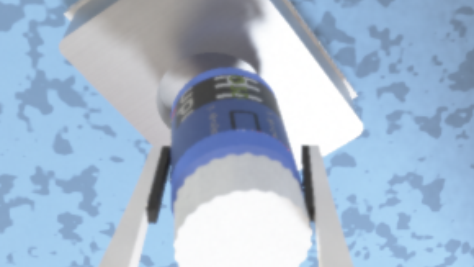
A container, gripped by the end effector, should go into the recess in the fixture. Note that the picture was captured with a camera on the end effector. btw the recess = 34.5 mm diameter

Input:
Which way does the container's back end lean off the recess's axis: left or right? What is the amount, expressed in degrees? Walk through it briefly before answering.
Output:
Leading end at [225, 110]
50 mm back along its center line: [243, 241]
If it were straight, that would be at [229, 242]
The difference has a component of 14.0 px right
At about 4.56 px/mm, that's 14.0 / 4.56 = 3.1 mm
Its back end leans asin(3.1 / 50) = 4° that way, so its leading end points left
Answer: Right, 4°
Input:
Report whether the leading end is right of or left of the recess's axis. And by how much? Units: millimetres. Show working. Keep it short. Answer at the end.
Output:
Leading end at [225, 110], recess at [211, 100]
Gap along the axis ≈ 11.0 mm
Pushed straight in, it lands at [224, 90]
Its miss has a component of 13.3 px right
Scale that way ≈ 3.18 px/mm
Offset = 13.3 / 3.18 = 4.2 mm
Answer: Right, 4.2 mm
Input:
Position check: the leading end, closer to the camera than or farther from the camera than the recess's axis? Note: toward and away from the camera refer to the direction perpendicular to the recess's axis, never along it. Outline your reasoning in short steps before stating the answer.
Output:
Leading end at [225, 110], recess at [211, 100]
Gap along the axis ≈ 11.0 mm
Pushed straight in, it lands at [224, 90]
Its miss has a component of 9.4 px closer to the camera
Scale that way ≈ 2.68 px/mm
Offset = 9.4 / 2.68 = 3.5 mm
Answer: Closer
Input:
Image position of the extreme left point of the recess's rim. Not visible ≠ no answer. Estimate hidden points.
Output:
[156, 101]
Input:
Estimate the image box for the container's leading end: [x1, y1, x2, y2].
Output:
[177, 70, 271, 148]
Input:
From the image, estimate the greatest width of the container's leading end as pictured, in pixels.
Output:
94 px
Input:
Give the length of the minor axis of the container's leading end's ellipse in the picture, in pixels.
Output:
78 px
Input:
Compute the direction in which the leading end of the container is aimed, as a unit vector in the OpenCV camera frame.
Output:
[-0.14, -0.41, 0.90]
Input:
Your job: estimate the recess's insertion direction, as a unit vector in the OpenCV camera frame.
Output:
[-0.08, -0.42, 0.90]
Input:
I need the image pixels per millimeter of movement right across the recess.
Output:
3.2
